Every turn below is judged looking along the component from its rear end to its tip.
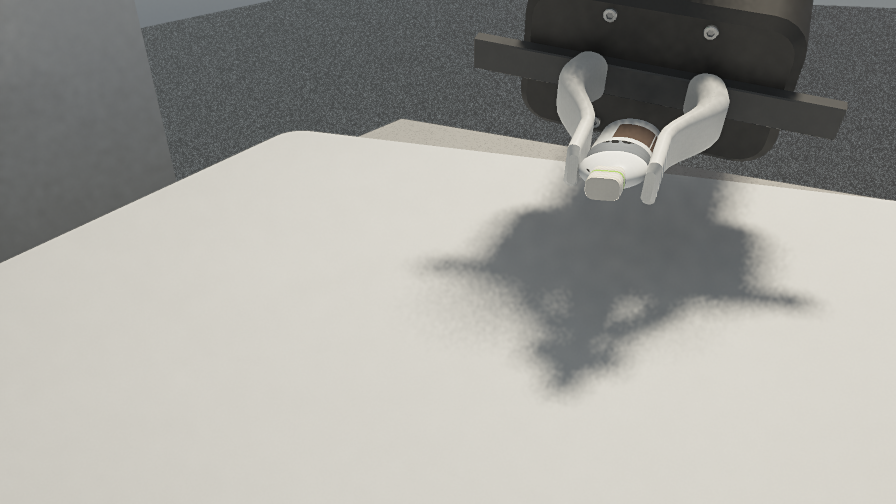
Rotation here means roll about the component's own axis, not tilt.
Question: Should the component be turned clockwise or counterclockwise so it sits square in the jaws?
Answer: Counterclockwise

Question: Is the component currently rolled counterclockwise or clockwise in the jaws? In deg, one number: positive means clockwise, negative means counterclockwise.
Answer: 9
